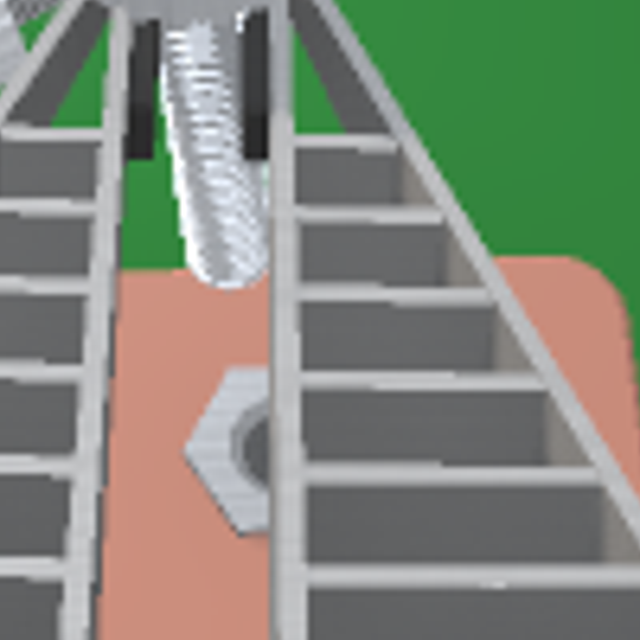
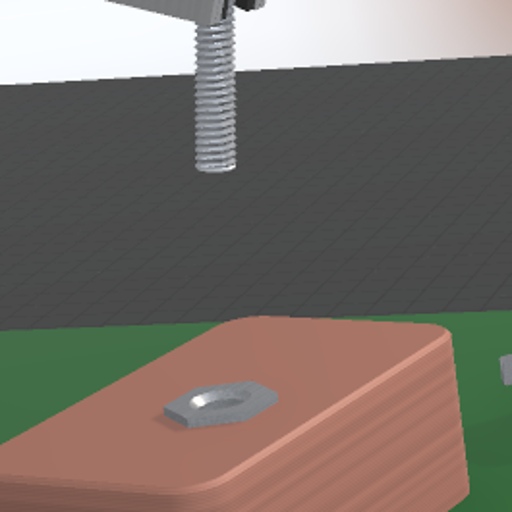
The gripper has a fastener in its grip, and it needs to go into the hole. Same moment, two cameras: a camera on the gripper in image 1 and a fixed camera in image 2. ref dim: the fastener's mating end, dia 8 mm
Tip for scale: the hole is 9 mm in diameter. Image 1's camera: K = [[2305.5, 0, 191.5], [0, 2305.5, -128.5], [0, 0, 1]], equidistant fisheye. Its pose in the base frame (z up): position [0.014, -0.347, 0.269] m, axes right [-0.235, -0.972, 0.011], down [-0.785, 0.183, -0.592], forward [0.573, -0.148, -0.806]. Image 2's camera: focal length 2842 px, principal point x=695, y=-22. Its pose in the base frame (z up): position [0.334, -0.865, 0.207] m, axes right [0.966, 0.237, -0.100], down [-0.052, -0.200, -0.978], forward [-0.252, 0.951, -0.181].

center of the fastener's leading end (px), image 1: x=229, y=255
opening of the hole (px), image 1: x=285, y=445
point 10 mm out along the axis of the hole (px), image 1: x=289, y=410
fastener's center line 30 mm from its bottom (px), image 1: x=207, y=59
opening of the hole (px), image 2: x=220, y=399
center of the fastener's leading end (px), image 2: x=215, y=168
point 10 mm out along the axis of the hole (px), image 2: x=213, y=350
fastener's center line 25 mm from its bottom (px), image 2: x=214, y=40
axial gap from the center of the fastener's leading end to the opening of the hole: 44 mm
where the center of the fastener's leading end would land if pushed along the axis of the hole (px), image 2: x=245, y=387
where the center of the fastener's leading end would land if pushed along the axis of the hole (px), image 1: x=219, y=439
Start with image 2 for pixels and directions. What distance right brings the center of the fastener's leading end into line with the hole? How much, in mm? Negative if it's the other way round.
-5
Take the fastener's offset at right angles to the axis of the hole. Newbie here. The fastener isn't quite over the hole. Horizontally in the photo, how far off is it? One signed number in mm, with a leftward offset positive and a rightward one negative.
-5 mm
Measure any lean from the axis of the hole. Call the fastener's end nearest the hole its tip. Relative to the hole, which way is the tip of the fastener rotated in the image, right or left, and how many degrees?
Left, 7 degrees
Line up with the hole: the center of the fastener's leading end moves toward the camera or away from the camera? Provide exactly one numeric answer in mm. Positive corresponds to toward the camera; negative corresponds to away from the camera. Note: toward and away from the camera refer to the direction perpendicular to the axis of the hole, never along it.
+5
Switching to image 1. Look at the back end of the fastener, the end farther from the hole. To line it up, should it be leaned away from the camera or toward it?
Toward it
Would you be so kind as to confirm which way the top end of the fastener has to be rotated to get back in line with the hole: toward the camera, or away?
Toward
